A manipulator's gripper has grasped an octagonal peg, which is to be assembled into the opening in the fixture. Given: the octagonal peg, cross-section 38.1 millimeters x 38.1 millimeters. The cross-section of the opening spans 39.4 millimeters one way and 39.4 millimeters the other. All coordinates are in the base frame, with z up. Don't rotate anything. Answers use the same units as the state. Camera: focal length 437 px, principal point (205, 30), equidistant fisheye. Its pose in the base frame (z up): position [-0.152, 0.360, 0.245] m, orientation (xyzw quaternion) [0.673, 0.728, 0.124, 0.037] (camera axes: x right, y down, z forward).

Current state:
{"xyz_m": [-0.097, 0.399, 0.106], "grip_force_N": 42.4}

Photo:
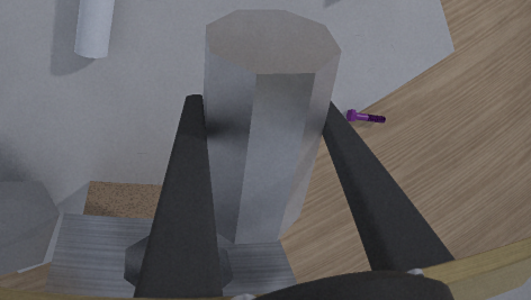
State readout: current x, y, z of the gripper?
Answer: [-0.097, 0.399, 0.106]

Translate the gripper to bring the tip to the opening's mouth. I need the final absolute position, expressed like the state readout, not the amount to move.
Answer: [-0.081, 0.371, 0.124]
